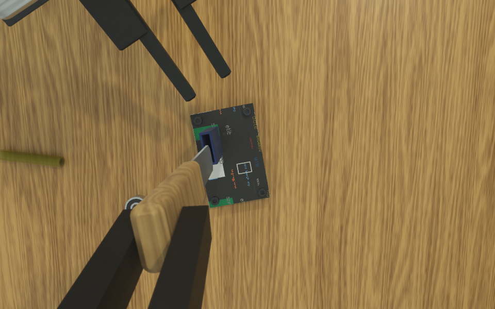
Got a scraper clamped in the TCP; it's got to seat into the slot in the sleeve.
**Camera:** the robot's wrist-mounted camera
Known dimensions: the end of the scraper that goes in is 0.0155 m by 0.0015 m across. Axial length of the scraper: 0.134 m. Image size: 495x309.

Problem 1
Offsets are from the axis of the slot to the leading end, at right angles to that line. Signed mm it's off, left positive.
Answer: -3 mm
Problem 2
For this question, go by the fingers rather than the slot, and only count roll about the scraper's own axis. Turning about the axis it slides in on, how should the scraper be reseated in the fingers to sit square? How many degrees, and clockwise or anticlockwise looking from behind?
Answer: 7.2 degrees clockwise
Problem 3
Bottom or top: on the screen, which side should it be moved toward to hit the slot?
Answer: top
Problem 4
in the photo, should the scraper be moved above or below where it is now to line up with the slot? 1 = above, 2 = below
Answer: 1
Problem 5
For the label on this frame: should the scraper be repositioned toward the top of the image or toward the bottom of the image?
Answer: Top
